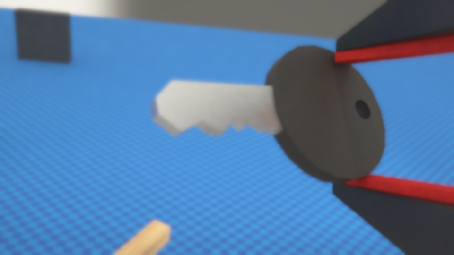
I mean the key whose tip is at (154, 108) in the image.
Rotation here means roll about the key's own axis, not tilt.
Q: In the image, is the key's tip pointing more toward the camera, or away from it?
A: toward
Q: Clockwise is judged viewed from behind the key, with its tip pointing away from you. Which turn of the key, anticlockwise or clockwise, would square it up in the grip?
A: anticlockwise
